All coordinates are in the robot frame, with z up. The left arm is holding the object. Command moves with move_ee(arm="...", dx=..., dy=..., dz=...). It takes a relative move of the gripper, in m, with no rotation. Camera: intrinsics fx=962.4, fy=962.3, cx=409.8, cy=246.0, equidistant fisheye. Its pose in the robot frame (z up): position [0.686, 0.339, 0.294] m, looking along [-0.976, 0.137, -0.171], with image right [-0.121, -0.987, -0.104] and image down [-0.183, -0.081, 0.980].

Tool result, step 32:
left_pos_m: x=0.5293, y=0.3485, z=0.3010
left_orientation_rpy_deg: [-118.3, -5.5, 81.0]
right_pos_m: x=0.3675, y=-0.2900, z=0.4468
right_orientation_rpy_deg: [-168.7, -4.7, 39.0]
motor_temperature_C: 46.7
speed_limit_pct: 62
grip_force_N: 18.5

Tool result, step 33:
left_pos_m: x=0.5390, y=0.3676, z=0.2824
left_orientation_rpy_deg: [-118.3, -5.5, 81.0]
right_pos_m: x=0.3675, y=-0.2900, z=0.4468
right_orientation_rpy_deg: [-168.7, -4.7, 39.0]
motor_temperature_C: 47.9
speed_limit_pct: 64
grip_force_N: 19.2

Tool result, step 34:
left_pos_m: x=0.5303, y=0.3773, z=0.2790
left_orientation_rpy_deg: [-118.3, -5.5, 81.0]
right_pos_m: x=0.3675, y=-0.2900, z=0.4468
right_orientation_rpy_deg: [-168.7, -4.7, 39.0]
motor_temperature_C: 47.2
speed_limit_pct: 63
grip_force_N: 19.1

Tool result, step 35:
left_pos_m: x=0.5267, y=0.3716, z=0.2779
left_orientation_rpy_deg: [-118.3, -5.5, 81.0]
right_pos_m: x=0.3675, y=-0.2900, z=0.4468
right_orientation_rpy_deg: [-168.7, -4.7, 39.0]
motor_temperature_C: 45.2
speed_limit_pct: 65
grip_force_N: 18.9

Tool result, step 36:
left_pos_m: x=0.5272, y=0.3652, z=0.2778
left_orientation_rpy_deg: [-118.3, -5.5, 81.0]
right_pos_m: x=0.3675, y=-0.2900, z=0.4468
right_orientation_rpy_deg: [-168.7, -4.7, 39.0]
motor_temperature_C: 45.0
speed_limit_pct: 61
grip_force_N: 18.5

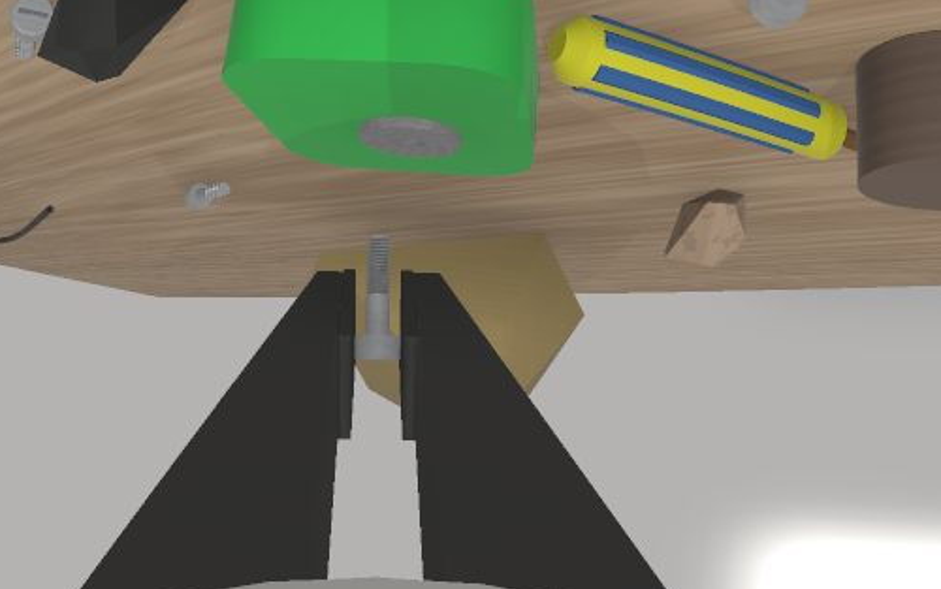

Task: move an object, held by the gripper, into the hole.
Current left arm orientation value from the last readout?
[-118.3, -5.5, 81.0]

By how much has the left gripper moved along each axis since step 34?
x=-0.0031, y=-0.0121, z=-0.0012

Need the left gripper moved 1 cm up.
move_ee(arm="left", dx=0.0000, dy=0.0000, dz=0.0100)

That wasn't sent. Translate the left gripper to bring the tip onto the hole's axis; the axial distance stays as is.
move_ee(arm="left", dx=0.0044, dy=-0.0041, dz=0.0000)
